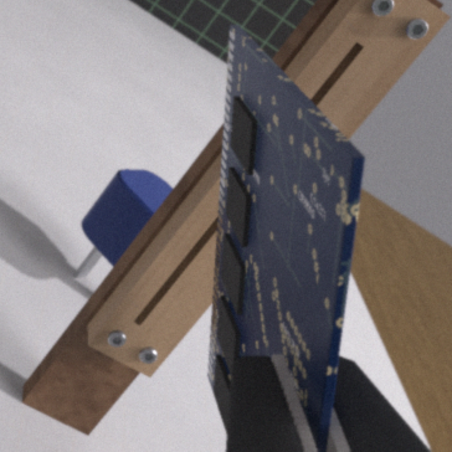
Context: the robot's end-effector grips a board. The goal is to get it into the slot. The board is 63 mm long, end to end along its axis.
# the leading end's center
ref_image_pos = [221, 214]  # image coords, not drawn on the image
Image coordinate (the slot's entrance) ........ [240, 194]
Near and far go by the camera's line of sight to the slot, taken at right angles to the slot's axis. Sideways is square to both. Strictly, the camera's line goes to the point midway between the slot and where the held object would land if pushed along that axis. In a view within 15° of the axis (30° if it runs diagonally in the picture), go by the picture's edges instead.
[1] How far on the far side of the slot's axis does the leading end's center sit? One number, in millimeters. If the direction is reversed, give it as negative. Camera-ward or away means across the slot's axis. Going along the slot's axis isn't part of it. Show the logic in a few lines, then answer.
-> Leading end at [221, 214], slot at [240, 194]
Gap along the axis ≈ 9.9 mm
Pushed straight in, it lands at [214, 191]
Its miss has a component of 10.6 px towards the camera
Scale that way ≈ 4.09 px/mm
Offset = 10.6 / 4.09 = 2.6 mm
Final answer: -2.6

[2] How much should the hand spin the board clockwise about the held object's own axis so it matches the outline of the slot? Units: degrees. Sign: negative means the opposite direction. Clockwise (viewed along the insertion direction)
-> 32

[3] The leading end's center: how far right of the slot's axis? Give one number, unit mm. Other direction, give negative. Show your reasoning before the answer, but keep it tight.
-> Leading end at [221, 214], slot at [240, 194]
Gap along the axis ≈ 9.9 mm
Pushed straight in, it lands at [214, 191]
Its miss has a component of 23.8 px left
Scale that way ≈ 4.7 px/mm
Offset = 23.8 / 4.7 = 5.1 mm
Final answer: -5.1

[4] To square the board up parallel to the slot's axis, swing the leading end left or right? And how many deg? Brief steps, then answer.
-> Leading end at [221, 214]
50 mm back along its center line: [296, 368]
If it were straight, that would be at [273, 377]
The difference has a component of 24.5 px right
At about 6.75 px/mm, that's 24.5 / 6.75 = 3.6 mm
Its back end leans asin(3.6 / 50) = 4° that way, so its leading end points left
Final answer: right, 4 degrees

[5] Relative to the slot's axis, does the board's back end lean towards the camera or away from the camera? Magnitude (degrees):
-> 0 degrees
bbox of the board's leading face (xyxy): [207, 33, 237, 368]
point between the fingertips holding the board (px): [290, 367]
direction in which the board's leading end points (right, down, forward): [-0.07, -0.36, 0.93]
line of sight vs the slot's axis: 30 degrees
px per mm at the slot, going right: 4.7
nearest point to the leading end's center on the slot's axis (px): [249, 217]
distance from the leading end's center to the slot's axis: 5.7 mm
